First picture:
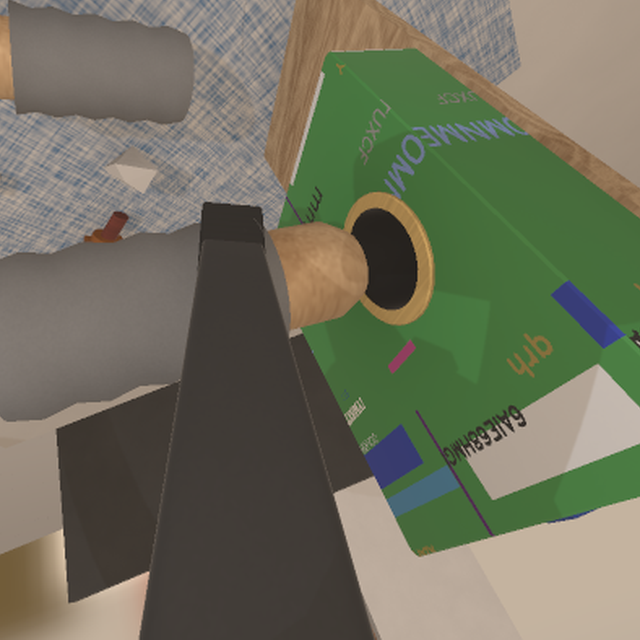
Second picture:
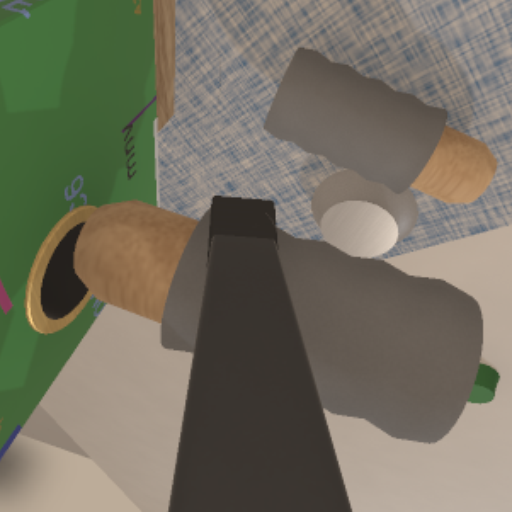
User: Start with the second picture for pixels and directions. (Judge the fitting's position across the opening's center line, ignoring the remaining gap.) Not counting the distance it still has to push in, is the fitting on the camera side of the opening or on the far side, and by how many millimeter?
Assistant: On the camera side, 3.8 mm.
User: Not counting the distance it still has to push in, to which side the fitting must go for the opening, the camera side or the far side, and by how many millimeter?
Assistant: To the far side, 3.8 mm.
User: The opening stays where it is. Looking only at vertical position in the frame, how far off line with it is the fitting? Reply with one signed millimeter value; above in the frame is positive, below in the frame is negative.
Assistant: +9.7 mm
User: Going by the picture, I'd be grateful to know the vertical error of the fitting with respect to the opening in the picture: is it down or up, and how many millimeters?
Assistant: Up, 9.7 mm
